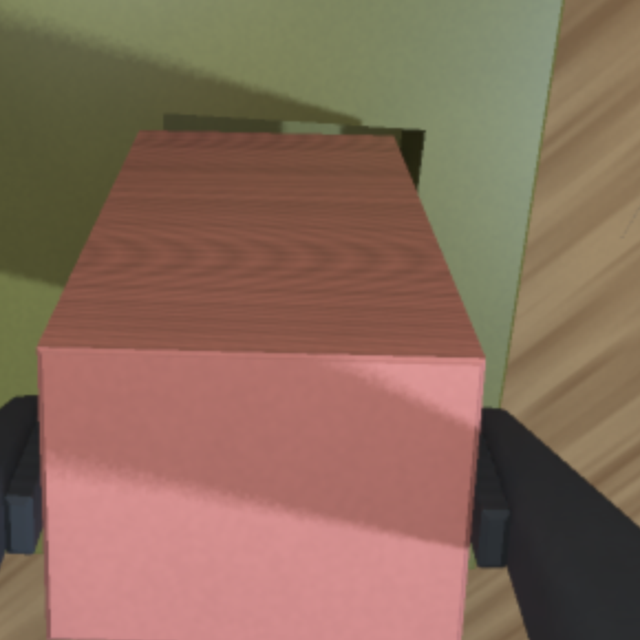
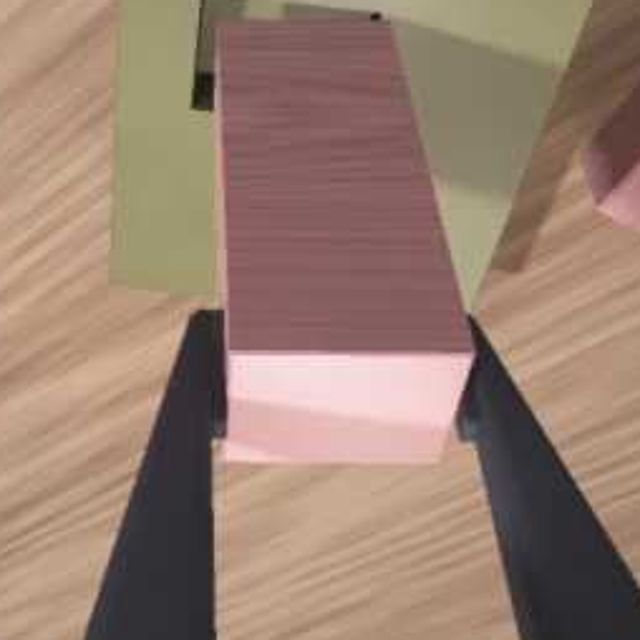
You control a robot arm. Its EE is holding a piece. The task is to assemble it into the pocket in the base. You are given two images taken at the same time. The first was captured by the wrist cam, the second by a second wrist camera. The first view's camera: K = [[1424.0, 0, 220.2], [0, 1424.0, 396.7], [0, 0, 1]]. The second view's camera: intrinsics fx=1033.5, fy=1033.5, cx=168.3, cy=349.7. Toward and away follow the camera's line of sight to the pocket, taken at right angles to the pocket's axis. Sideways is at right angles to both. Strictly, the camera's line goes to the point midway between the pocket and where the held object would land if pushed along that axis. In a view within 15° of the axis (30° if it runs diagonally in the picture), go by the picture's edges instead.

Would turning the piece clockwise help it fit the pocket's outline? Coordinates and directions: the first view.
Yes.
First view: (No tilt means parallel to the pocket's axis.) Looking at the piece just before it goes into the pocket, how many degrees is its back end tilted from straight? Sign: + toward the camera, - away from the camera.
+2.5°
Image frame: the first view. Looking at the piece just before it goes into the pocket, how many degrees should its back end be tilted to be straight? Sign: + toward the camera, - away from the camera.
-2.5°
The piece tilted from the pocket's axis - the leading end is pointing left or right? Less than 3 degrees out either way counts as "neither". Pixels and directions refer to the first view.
right
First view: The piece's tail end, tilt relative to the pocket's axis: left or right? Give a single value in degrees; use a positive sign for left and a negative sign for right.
+5.4
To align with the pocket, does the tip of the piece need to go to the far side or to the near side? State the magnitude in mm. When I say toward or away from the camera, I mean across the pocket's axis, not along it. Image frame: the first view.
far side, 1.5 mm
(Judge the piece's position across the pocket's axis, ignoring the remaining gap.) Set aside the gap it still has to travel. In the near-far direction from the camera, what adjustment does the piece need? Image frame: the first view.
Move it farther from the camera.
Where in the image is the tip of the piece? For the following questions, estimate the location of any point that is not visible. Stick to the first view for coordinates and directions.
(263, 225)
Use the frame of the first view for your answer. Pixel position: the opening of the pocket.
(286, 220)
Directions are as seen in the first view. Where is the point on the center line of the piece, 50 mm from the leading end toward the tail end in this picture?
(260, 362)
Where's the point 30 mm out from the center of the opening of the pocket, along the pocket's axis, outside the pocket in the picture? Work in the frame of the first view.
(318, 290)
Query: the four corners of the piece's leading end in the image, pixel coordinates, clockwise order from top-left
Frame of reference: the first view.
(143, 133), (389, 138), (379, 313), (144, 307)
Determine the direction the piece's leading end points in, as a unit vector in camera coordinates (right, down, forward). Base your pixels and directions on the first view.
[0.03, -0.36, 0.93]
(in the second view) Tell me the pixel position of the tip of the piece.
(297, 75)
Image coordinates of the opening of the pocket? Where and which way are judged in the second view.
(281, 63)
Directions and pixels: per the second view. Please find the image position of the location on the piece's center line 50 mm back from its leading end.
(321, 257)
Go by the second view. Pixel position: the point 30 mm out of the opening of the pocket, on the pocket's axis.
(273, 160)
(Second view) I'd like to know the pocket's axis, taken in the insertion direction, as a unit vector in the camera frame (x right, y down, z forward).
[0.12, -0.73, 0.68]
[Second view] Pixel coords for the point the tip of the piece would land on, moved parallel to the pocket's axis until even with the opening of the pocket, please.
(298, 65)
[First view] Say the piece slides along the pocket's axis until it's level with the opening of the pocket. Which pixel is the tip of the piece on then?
(261, 218)
